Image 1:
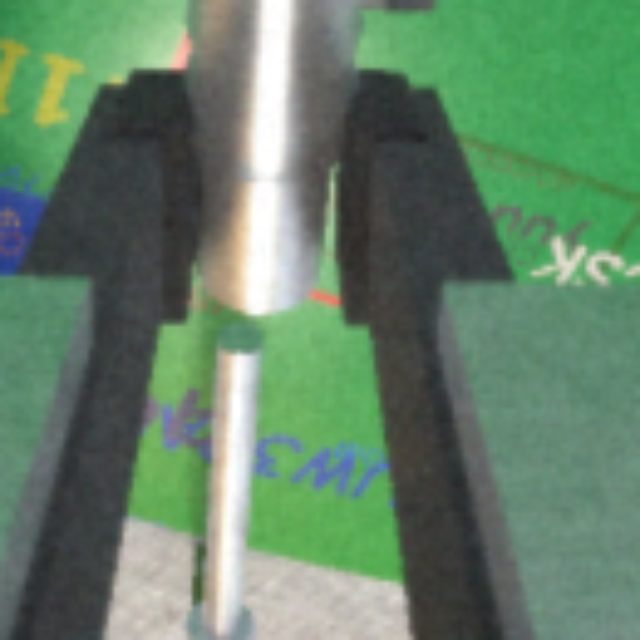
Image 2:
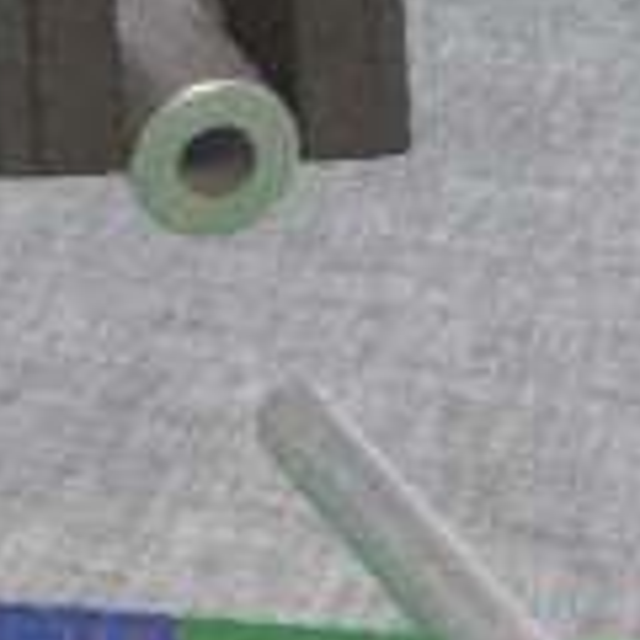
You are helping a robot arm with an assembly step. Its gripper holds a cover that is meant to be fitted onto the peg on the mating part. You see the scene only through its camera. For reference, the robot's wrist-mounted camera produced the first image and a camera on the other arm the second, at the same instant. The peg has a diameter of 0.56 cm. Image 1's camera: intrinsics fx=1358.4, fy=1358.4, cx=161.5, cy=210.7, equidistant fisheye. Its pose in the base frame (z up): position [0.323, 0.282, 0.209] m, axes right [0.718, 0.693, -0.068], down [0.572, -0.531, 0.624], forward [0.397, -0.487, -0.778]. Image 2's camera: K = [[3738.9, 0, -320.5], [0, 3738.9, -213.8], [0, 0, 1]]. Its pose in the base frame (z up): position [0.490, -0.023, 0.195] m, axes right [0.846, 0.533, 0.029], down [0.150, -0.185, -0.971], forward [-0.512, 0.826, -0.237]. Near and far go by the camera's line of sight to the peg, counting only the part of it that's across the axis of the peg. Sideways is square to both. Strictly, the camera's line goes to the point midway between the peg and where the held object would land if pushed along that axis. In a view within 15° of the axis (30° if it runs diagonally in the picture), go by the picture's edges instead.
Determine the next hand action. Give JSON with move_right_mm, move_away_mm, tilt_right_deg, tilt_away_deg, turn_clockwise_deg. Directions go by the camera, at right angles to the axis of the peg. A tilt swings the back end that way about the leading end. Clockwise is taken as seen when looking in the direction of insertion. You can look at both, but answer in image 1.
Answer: {"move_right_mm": -1.5, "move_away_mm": 11.1, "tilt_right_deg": 0, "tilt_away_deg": 6, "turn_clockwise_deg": 0}
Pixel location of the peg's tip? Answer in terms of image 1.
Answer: [240, 338]
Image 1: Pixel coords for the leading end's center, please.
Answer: [258, 268]
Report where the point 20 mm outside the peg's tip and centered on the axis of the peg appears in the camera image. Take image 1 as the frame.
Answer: [248, 206]
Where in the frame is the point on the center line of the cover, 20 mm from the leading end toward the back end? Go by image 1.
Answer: [268, 119]
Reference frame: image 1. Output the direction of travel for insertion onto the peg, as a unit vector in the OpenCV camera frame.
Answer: [-0.01, 0.78, 0.63]
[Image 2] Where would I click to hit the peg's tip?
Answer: [293, 419]
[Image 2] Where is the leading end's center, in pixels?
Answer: [217, 162]
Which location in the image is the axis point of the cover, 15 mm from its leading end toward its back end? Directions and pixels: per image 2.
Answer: [152, 78]
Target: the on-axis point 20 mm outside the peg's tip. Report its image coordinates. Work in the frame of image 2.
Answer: [196, 311]
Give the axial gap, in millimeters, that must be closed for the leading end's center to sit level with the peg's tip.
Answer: 20.9 mm
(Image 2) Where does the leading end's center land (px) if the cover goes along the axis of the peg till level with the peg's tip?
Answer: [320, 265]
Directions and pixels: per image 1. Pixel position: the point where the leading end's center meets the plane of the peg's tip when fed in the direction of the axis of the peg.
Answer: [248, 408]
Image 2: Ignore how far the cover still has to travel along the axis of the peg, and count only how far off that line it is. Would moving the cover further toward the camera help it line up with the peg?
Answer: No
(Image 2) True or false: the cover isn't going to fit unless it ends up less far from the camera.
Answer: False
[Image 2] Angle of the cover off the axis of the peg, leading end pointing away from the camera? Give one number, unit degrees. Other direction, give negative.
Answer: 4.6
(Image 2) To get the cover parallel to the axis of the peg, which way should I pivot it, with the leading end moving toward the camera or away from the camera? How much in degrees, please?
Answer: 4.6 degrees toward
